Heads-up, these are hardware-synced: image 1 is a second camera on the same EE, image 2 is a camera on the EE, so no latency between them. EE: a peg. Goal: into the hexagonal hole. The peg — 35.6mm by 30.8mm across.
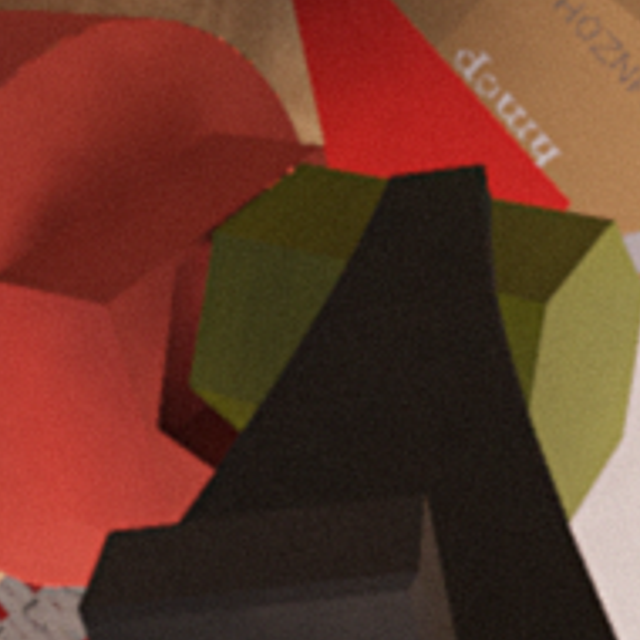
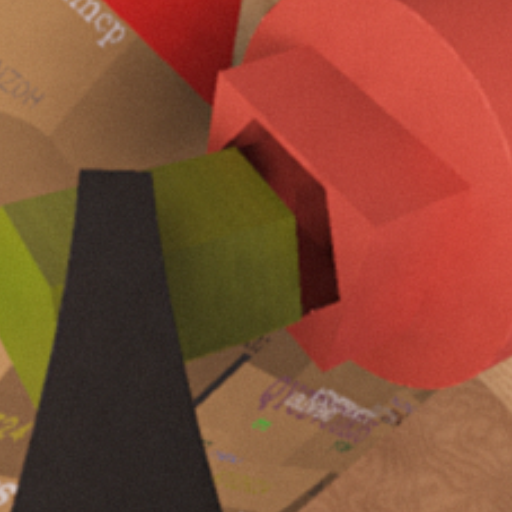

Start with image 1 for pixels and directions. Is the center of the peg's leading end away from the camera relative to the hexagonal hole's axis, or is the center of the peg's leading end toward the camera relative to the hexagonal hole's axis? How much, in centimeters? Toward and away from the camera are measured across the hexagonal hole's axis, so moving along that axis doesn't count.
0.22 cm toward

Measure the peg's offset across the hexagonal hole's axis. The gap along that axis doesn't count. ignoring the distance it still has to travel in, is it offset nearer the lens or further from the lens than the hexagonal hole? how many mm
nearer the lens, 2.2 mm

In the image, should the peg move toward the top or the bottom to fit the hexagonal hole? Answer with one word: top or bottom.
bottom

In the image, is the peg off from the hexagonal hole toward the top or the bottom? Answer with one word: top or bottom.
top

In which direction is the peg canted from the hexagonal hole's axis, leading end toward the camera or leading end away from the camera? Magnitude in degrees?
5° toward

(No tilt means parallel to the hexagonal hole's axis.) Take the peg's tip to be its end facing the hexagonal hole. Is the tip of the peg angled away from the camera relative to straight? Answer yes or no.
no

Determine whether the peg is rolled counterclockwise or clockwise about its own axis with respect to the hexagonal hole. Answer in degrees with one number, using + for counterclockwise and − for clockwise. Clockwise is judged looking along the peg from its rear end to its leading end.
0

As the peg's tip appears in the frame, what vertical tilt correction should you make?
Tip tilted down

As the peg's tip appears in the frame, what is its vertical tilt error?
Tip tilted up
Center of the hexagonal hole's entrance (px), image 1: (257, 341)
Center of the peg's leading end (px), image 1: (279, 303)
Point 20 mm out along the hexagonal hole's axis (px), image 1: (387, 369)
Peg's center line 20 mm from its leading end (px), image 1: (418, 337)
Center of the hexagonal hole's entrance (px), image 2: (271, 224)
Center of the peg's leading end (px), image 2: (243, 247)
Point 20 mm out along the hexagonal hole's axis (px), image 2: (171, 264)
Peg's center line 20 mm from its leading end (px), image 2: (143, 278)
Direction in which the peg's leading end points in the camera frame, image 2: [0.88, -0.26, 0.40]
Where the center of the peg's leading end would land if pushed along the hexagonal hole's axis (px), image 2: (261, 240)
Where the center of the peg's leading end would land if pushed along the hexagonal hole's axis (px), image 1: (255, 299)
